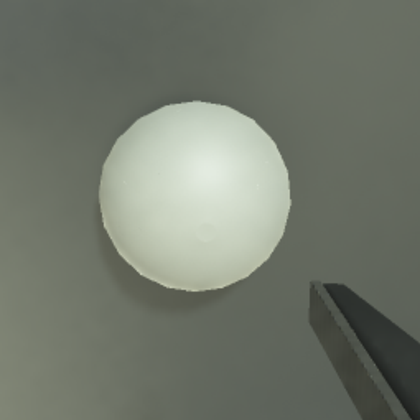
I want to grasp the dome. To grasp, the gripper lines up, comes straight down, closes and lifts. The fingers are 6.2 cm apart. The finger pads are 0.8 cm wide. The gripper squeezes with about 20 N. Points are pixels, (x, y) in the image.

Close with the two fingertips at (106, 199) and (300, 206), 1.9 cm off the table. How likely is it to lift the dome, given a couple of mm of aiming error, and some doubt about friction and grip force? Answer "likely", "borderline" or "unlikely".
borderline
